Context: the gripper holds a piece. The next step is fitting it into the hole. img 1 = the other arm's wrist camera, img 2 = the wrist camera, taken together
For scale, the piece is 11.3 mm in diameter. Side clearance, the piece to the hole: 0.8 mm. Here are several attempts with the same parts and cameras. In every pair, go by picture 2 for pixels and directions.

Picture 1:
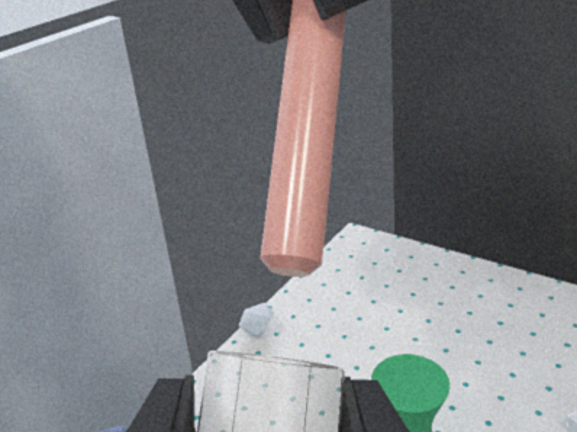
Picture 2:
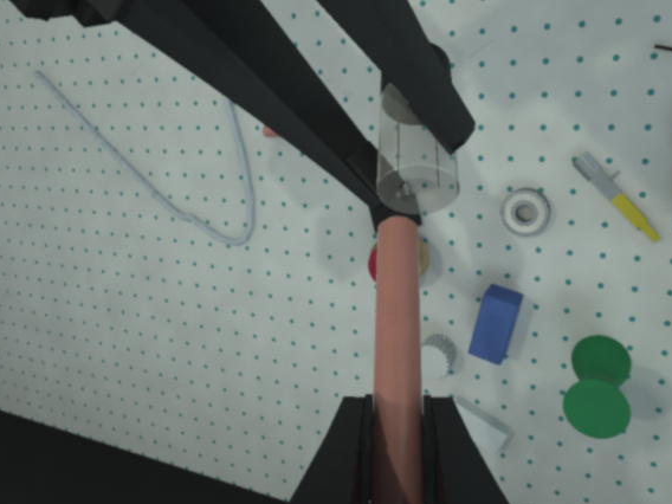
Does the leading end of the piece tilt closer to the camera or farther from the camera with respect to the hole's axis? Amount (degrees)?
0 deg
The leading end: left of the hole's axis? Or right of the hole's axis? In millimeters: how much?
Left, 6.0 mm
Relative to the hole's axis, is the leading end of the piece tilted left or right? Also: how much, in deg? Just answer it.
0 deg
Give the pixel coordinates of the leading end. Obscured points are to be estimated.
(398, 223)

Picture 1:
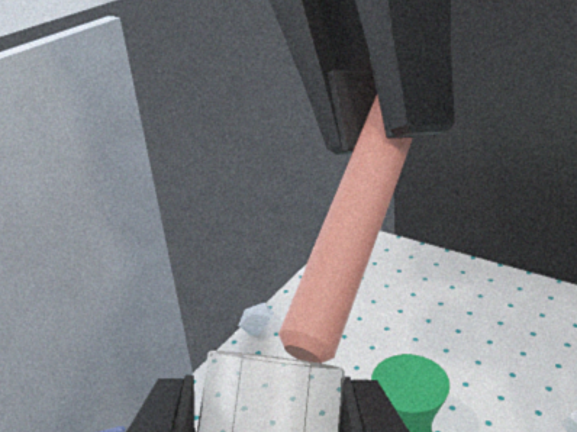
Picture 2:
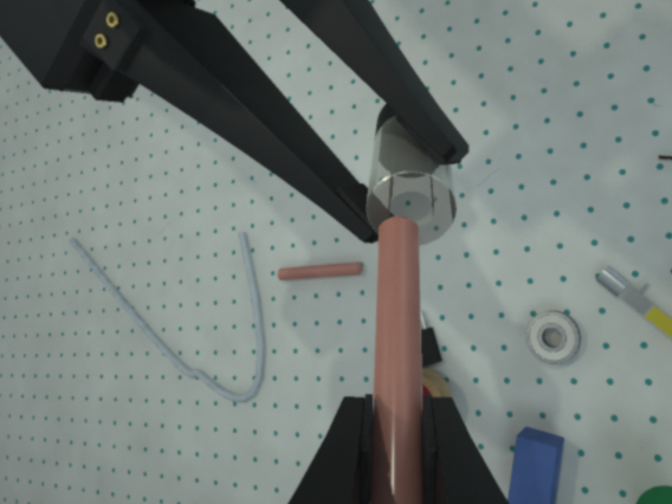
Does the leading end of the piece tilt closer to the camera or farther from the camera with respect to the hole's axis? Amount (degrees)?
Closer, 21 deg
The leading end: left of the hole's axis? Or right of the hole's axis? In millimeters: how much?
Left, 3.4 mm
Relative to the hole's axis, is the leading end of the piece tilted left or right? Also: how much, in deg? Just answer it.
Left, 1 deg
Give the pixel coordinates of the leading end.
(398, 223)

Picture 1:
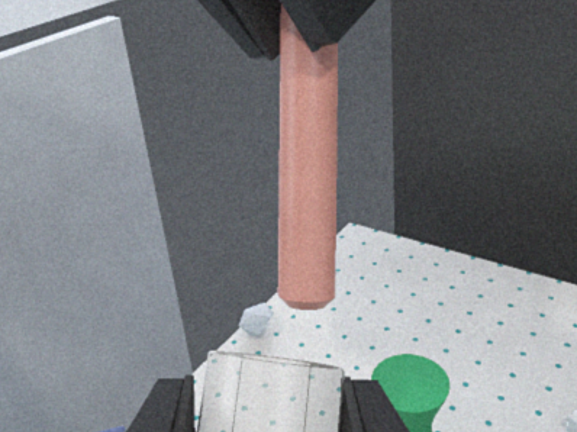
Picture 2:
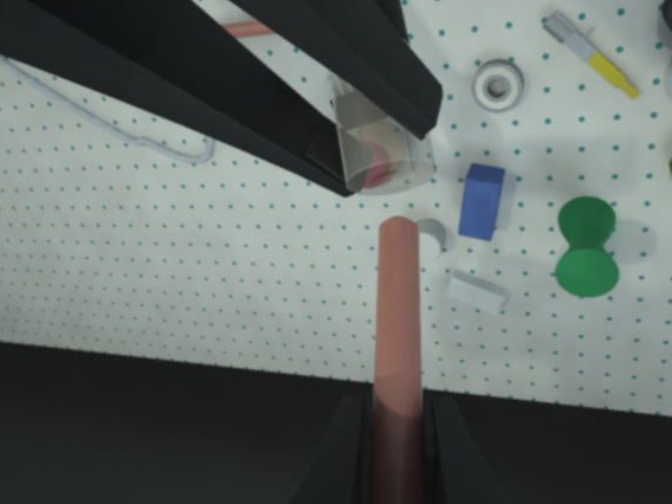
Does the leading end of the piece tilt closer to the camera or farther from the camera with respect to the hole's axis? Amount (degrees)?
Farther, 18 deg
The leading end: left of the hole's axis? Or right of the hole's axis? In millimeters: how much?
Left, 0.4 mm
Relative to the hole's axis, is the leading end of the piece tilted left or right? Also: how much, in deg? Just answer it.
Right, 9 deg
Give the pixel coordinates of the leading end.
(398, 223)

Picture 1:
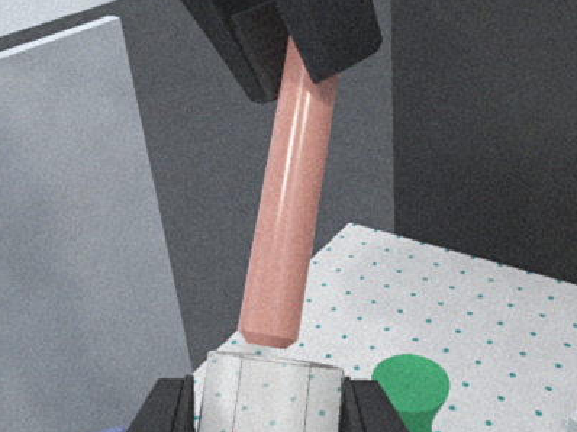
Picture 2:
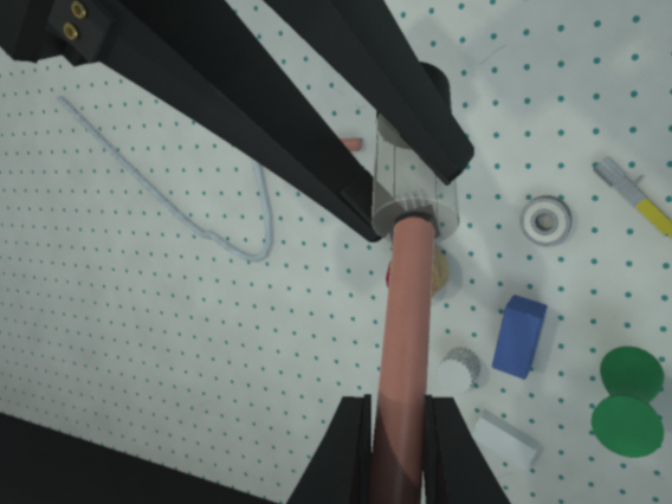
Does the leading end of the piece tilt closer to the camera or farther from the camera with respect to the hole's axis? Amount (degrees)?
0 deg
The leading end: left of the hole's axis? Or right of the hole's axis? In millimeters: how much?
Left, 0.2 mm
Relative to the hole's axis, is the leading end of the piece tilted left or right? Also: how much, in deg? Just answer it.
Right, 4 deg
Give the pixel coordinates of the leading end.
(414, 224)

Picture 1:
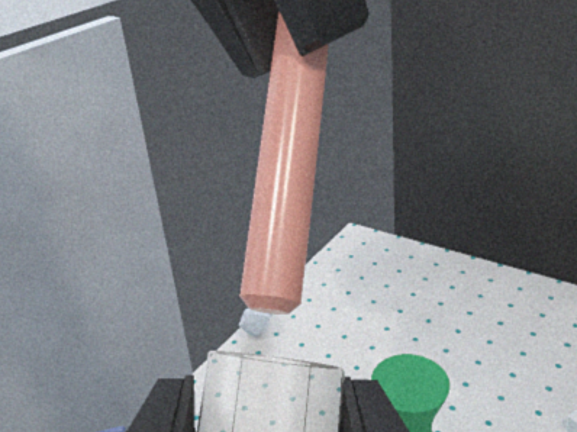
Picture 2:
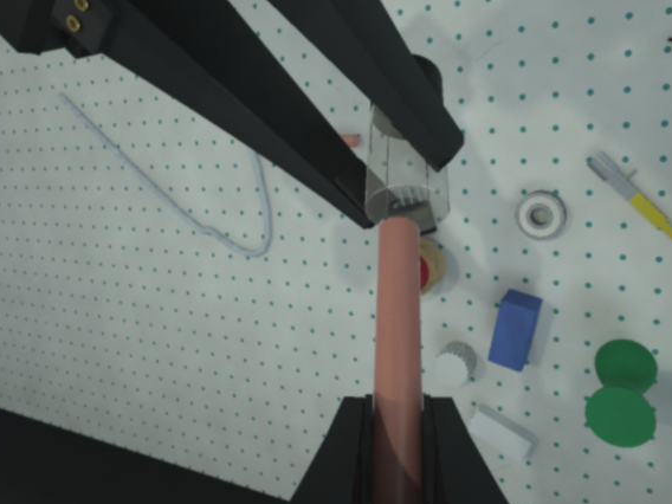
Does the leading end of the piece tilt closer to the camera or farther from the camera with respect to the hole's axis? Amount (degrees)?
0 deg
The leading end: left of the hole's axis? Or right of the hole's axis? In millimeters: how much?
Left, 2.5 mm
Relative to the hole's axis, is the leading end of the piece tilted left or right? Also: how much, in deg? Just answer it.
0 deg
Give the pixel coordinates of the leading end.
(398, 223)
